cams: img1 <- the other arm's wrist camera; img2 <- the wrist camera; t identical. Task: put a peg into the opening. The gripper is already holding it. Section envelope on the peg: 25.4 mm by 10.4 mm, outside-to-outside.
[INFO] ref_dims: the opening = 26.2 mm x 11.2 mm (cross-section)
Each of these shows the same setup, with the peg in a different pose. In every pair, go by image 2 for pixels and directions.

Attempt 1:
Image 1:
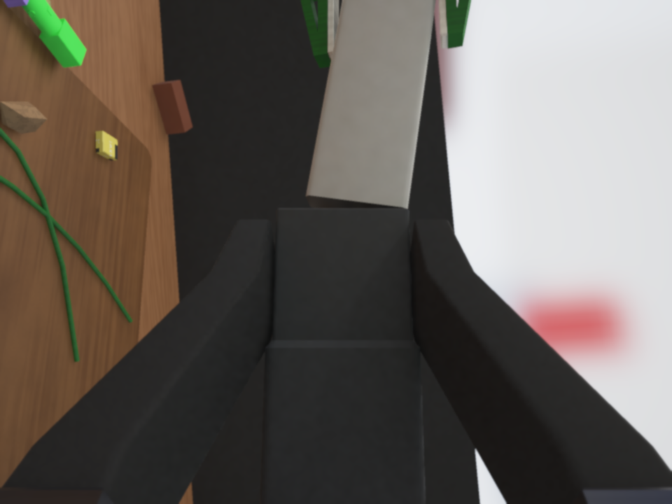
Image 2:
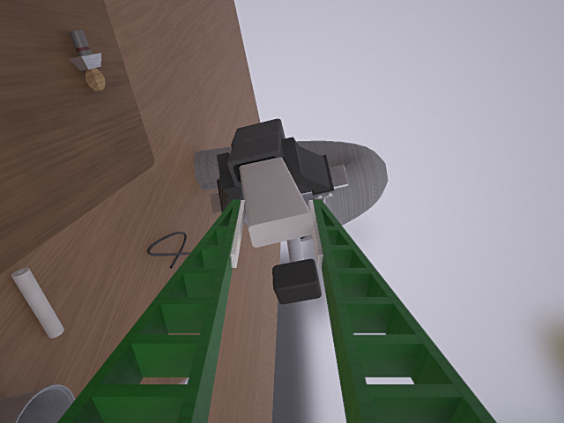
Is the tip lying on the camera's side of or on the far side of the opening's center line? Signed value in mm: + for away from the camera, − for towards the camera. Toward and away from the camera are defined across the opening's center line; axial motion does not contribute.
-1.2

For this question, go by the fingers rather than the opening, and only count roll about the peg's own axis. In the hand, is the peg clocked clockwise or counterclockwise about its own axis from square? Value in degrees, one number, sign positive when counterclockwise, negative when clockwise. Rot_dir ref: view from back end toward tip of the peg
9.7
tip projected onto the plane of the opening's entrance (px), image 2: (262, 168)

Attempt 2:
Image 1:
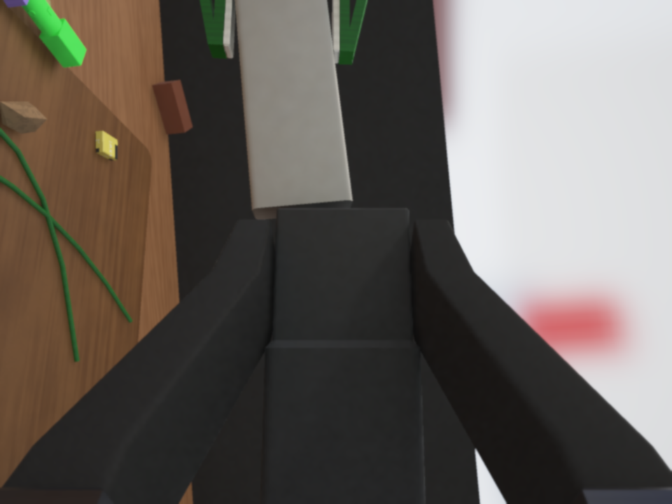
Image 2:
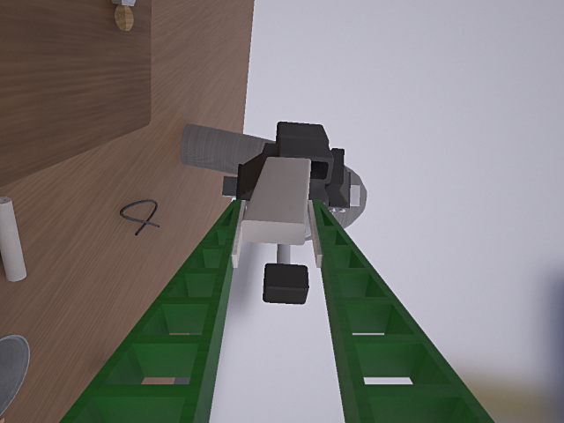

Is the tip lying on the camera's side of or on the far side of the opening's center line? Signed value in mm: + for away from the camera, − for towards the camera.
-4.7

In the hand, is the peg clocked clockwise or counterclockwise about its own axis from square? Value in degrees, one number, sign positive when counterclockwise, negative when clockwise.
0.0
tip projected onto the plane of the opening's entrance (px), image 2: (288, 164)
